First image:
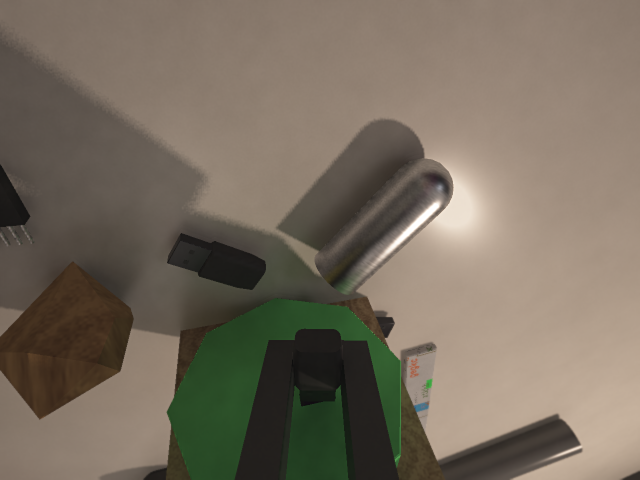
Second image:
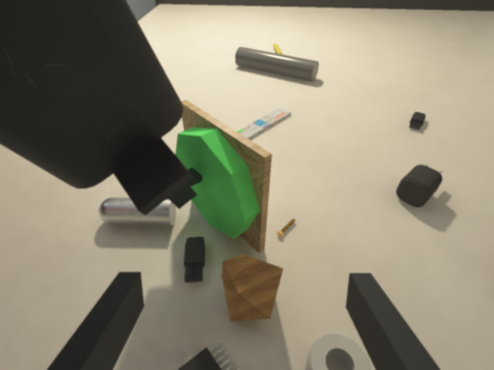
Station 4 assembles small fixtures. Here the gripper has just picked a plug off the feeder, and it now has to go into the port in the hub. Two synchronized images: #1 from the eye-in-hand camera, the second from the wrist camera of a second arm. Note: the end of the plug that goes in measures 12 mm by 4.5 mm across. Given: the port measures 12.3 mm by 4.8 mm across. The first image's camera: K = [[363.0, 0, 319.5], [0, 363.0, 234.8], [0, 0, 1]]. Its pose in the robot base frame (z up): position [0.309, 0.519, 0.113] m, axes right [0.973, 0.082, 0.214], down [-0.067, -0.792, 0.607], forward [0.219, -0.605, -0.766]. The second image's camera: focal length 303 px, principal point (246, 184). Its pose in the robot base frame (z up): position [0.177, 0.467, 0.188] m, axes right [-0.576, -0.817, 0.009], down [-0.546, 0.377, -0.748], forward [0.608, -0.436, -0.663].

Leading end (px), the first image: (317, 395)
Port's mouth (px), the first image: (317, 396)
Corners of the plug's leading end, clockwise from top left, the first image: (300, 388), (334, 389), (335, 402), (299, 401)
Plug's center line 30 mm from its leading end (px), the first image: (317, 348)
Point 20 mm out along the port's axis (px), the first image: (315, 363)
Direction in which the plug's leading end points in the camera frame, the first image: [-0.01, 0.75, 0.66]
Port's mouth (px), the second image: (197, 174)
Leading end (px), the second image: (197, 174)
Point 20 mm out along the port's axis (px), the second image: (173, 186)
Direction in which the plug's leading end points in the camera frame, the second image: [0.76, -0.38, 0.52]
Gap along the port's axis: 0.4 mm
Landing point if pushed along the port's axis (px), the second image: (197, 174)
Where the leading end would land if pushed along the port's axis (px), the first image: (317, 395)

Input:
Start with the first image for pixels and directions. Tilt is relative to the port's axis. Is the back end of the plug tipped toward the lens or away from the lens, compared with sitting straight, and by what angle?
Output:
Toward the lens, 3°

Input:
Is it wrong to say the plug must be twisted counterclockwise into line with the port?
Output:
No

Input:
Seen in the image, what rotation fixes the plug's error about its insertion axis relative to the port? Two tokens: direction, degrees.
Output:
anticlockwise 12

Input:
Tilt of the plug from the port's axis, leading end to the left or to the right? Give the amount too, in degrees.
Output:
Left, 1 degree
